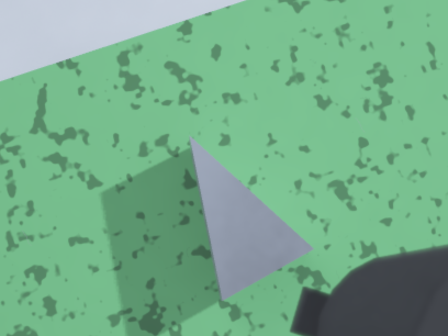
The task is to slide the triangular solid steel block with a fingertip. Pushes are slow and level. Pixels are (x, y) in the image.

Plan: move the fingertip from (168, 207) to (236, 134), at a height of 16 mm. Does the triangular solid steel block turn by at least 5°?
Yes.
